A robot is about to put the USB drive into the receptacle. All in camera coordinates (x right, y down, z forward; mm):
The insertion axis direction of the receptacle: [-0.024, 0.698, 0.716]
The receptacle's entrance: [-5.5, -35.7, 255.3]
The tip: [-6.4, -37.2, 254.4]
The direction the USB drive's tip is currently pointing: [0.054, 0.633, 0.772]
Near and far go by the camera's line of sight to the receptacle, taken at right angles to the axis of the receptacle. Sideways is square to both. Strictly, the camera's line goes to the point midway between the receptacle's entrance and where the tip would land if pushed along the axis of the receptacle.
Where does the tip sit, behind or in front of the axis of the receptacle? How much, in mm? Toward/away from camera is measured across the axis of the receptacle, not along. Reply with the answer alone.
Behind, 0.5 mm
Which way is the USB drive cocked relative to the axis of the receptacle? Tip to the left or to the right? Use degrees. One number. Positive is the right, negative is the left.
4
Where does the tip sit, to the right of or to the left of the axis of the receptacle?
Left
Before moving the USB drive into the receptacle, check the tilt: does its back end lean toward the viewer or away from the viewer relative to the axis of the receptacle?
Toward
